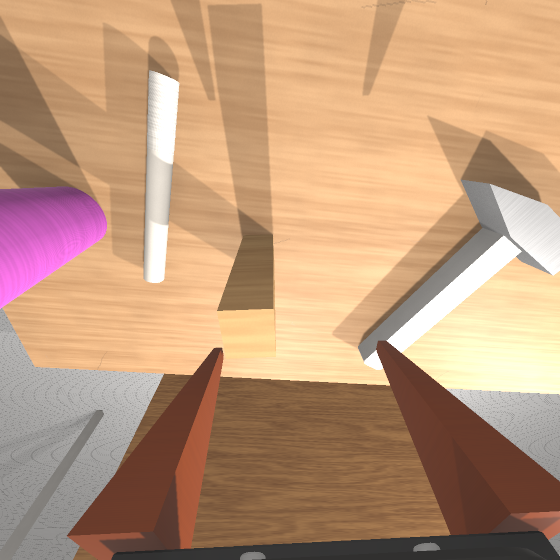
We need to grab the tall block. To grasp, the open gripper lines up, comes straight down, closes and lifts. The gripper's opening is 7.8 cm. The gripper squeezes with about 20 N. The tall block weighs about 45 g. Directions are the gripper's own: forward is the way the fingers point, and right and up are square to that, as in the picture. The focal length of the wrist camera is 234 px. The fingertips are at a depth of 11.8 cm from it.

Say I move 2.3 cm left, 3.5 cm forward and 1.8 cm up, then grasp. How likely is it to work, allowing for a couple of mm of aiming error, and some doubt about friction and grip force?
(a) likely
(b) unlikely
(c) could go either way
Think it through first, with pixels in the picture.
Open fingertips: [190, 286] and [321, 281]
Their height above the table: 6.7 cm
Way in: clear.
The fingers overlap it by 3.8 cm from their tips.
Width at the pads: 2.4 cm
Once gripped, the pads press on it head-on.
Weight: about 45 g
Center of mass: [255, 280], 0.5 cm horizontally from the middle of where it's gripped
The pads can hold that.
Answer: a
